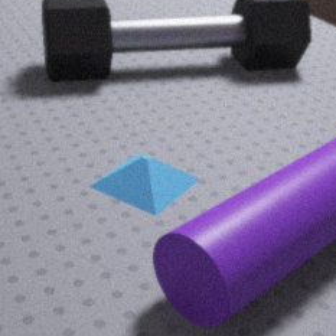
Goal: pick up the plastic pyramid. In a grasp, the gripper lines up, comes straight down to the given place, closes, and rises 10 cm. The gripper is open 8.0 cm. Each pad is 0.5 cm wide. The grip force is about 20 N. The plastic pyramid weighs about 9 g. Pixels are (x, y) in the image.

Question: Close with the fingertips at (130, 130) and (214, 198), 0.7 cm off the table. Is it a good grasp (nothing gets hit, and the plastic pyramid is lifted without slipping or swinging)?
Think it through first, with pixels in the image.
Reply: Way in: clear.
The fingers overlap it by 0.2 cm from their tips.
They meet a corner or a slope.
That's too steep for friction to hold.
Answer: No.
